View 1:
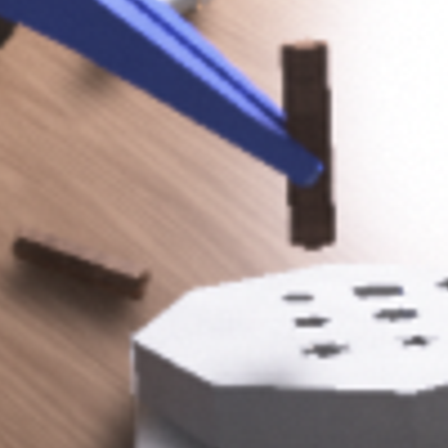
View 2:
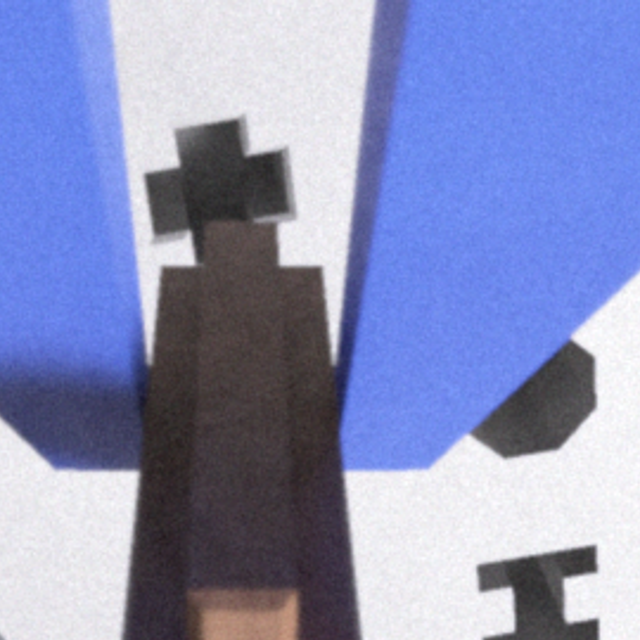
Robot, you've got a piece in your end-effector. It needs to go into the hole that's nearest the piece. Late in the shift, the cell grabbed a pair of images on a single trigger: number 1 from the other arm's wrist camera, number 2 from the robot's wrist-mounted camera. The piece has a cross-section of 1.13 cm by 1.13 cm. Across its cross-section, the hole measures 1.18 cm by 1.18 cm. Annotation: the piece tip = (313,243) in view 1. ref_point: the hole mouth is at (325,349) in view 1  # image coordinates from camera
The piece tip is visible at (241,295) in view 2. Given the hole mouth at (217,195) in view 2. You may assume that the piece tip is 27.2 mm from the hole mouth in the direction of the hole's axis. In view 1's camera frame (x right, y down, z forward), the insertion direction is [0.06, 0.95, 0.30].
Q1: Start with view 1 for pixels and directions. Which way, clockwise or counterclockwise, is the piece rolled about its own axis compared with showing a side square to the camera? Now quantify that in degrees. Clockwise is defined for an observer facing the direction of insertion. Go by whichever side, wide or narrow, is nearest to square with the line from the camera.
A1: Can't tell exactly from this view: probably between 12° clockwise and 34° counterclockwise. A closer look or another angle would help.
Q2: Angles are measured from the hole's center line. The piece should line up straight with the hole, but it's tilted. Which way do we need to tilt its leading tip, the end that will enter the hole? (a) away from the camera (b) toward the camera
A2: b
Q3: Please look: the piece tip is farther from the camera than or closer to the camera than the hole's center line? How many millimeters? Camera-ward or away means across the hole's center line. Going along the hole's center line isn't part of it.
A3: Closer, 0.4 mm
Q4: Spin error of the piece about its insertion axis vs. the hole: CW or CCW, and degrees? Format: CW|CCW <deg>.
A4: CW 8
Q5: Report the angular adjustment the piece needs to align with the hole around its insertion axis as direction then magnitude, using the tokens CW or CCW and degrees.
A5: CCW 8
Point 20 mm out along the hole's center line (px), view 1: (321,271)
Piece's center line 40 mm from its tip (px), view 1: (306,82)
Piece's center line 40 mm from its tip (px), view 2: (241,593)
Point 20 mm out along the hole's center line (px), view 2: (238,282)
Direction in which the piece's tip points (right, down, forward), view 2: [0.00, -0.57, 0.82]
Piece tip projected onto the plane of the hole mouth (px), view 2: (212,174)
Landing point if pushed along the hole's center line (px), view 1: (318,350)
